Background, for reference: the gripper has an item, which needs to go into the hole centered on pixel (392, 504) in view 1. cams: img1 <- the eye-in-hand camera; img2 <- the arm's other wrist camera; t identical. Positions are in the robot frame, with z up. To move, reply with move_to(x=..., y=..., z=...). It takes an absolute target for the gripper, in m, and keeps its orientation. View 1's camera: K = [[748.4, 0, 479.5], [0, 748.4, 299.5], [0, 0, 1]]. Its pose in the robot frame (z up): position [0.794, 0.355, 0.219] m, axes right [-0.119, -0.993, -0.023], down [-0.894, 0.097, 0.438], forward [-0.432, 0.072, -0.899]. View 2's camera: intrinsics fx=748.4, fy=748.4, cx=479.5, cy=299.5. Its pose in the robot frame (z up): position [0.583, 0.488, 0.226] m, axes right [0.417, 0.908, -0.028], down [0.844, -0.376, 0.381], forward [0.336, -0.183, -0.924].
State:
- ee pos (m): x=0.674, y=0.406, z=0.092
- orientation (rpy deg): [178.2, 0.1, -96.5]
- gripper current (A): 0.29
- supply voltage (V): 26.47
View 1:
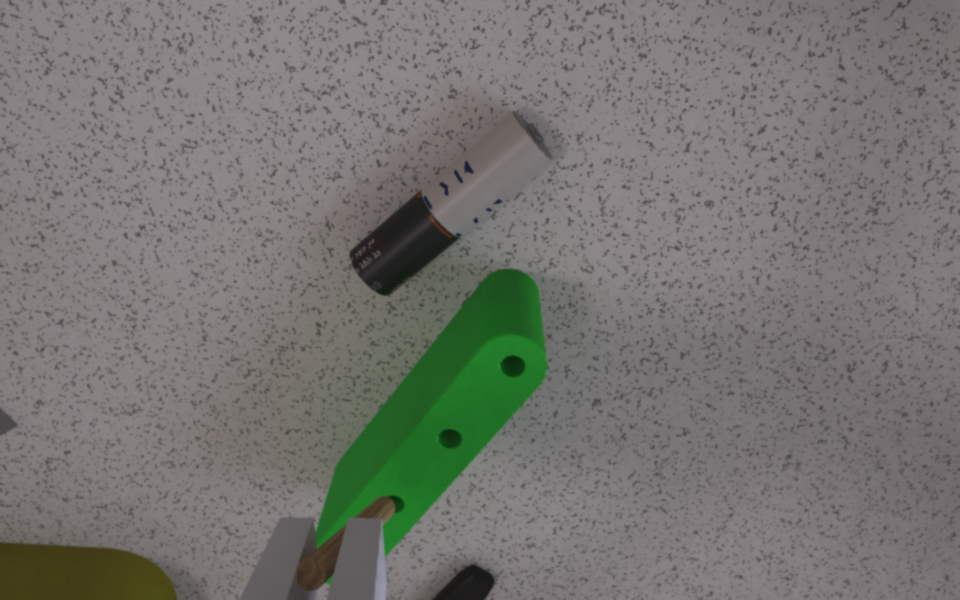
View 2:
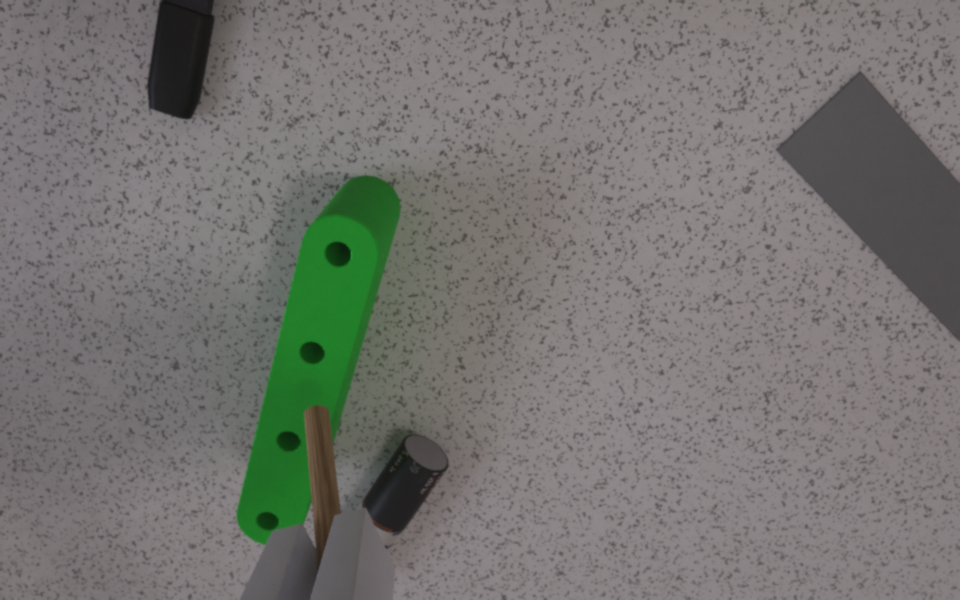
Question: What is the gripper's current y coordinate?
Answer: 0.406
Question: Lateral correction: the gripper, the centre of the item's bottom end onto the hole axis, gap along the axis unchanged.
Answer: move_to(x=0.663, y=0.407, z=0.092)
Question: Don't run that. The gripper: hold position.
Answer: move_to(x=0.674, y=0.406, z=0.092)
